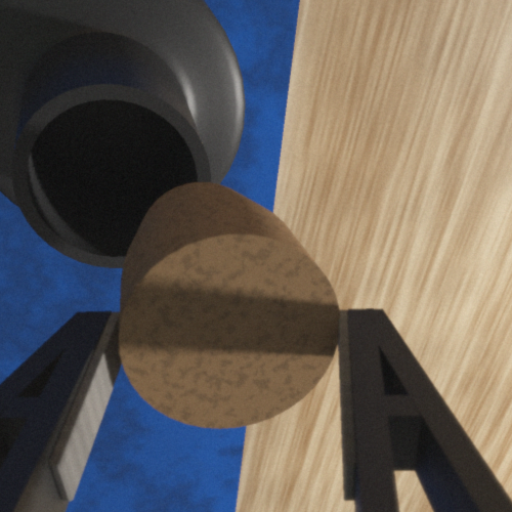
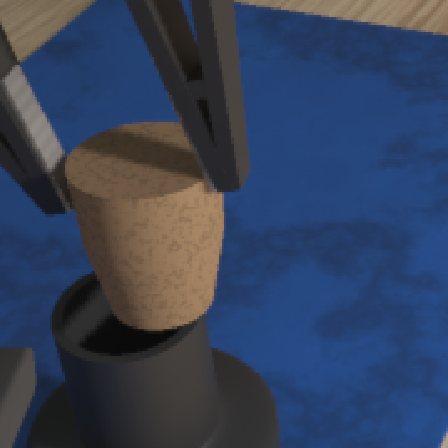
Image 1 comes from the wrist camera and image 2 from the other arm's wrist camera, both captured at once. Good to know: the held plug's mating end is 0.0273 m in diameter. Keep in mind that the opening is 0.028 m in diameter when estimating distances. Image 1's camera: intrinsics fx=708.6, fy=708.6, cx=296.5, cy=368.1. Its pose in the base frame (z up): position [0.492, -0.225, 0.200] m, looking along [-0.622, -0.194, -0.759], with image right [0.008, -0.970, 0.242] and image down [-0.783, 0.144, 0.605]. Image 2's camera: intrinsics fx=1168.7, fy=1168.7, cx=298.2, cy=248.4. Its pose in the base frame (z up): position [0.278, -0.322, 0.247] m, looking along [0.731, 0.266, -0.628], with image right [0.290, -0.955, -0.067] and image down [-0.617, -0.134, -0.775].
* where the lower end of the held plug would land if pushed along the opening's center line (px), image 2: (170, 339)
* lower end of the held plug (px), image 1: (201, 242)
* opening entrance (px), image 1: (115, 183)
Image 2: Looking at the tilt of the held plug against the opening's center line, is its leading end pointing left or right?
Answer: left
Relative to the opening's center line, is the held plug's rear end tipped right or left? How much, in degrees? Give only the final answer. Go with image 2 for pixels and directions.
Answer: right, 2°
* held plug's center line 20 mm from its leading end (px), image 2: (150, 213)
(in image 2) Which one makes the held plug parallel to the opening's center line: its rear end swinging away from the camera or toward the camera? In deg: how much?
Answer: toward, 4°
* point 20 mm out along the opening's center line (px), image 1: (121, 238)
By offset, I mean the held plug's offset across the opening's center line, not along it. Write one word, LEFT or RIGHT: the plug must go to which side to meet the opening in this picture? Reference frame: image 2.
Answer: LEFT
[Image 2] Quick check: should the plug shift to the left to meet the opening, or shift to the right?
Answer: It should shift to the left.
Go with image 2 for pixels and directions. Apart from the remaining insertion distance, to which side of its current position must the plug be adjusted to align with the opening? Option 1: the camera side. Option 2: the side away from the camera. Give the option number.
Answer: 2
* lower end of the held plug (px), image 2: (162, 297)
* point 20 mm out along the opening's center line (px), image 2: (111, 236)
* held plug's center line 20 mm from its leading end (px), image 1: (219, 297)
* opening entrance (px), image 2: (127, 309)
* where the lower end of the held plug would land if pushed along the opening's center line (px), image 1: (192, 212)
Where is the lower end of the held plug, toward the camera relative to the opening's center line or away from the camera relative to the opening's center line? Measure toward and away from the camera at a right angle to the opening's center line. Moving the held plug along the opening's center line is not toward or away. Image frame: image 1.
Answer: away
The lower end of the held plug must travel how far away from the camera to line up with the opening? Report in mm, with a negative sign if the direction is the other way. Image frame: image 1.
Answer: -7.6
